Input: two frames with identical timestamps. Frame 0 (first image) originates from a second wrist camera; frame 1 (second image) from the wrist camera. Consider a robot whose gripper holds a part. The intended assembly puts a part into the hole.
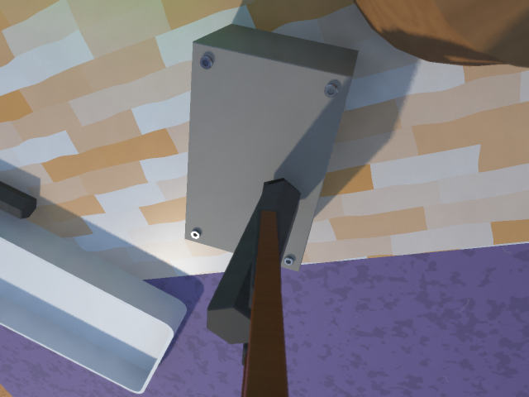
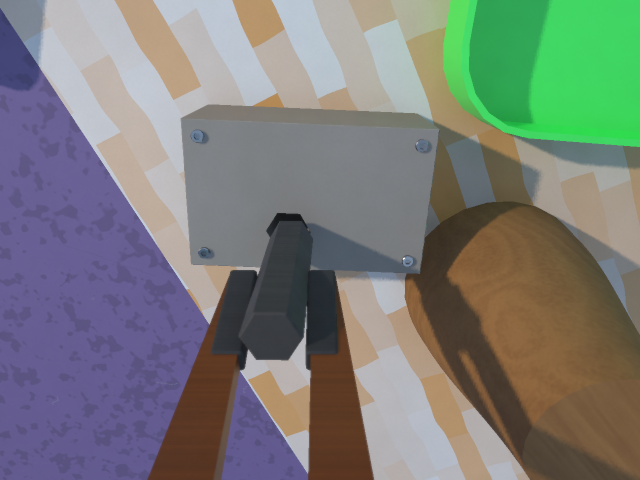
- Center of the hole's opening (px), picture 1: (279, 195)
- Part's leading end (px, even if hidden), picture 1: (282, 197)
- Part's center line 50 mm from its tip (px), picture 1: (245, 292)
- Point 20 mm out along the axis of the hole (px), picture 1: (267, 224)
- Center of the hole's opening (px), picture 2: (288, 231)
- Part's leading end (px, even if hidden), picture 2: (291, 238)
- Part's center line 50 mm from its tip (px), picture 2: (276, 311)
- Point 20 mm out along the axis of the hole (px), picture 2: (284, 254)
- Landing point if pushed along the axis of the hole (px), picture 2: (291, 235)
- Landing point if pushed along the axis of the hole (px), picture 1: (283, 193)

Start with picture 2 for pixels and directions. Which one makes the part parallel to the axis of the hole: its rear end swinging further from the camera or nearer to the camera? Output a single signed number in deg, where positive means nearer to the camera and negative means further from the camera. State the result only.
0

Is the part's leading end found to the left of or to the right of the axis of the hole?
Right

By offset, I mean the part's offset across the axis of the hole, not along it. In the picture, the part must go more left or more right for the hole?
More left

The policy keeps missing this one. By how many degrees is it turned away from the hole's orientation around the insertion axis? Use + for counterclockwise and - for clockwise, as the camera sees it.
2°

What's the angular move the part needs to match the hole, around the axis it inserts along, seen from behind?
2 degrees clockwise

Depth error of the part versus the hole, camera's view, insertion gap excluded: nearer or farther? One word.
farther

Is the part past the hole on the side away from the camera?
Yes

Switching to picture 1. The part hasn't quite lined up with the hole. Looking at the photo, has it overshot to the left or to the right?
It has overshot to the right.

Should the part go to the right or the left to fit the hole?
It should go to the left.

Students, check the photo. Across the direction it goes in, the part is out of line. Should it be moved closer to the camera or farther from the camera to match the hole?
Farther

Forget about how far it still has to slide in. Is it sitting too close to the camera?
Yes

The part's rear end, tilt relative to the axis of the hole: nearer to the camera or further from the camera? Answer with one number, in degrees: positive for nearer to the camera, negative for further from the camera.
-1
